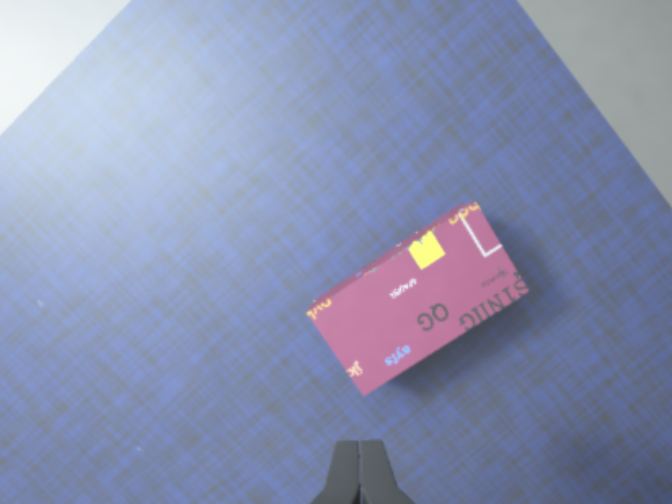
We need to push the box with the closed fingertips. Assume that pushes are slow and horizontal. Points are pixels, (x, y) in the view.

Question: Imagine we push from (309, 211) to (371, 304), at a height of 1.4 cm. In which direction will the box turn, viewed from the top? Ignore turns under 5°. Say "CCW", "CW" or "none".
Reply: CCW
